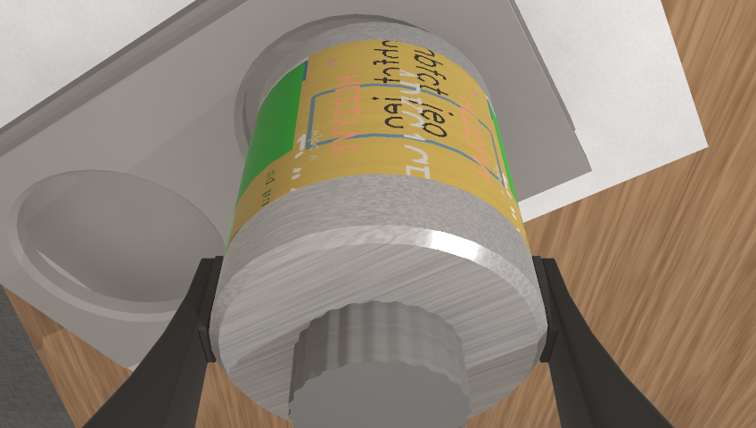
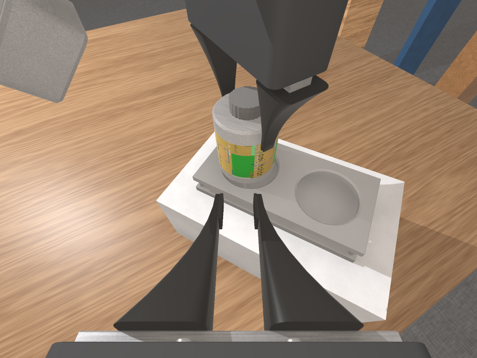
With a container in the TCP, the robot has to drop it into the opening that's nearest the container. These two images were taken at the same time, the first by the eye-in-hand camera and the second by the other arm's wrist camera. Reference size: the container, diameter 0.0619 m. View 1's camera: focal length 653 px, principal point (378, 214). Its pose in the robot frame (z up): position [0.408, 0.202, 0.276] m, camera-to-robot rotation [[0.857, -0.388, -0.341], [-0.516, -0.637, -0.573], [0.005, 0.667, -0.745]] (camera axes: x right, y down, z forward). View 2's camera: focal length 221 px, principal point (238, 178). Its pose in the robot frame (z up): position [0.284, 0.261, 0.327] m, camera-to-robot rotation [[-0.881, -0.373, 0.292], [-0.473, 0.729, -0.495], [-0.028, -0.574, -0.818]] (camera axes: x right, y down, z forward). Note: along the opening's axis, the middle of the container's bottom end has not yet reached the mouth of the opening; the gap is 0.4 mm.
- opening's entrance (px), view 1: (360, 132)
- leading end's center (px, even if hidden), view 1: (375, 127)
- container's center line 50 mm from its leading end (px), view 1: (377, 264)
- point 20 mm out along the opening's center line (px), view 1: (358, 179)
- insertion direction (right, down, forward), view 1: [0.00, -0.67, 0.75]
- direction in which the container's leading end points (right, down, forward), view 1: [-0.01, -0.67, 0.74]
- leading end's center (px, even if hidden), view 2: (246, 162)
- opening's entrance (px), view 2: (250, 164)
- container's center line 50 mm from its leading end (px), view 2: (246, 128)
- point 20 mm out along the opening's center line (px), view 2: (250, 152)
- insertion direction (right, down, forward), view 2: [0.03, 0.57, 0.82]
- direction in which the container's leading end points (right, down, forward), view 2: [0.03, 0.58, 0.81]
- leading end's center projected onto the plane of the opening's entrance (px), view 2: (246, 162)
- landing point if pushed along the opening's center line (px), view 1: (375, 126)
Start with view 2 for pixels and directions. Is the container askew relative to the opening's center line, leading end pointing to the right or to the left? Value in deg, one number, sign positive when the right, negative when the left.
0
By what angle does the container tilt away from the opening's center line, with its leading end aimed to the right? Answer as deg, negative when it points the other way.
0
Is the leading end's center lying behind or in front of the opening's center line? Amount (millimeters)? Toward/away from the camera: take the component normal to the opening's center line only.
behind, 2.4 mm
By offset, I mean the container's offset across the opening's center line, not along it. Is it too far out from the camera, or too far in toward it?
Too far out from the camera, 2.4 mm.
